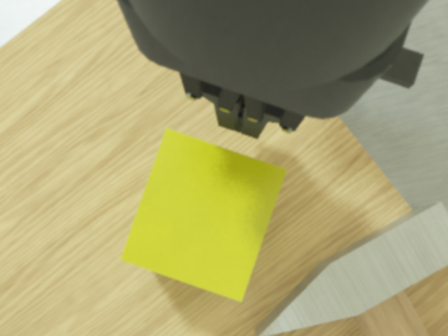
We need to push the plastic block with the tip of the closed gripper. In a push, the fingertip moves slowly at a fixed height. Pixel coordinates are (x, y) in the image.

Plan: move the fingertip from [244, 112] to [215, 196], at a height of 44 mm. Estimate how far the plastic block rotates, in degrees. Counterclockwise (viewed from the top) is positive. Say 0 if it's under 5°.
0
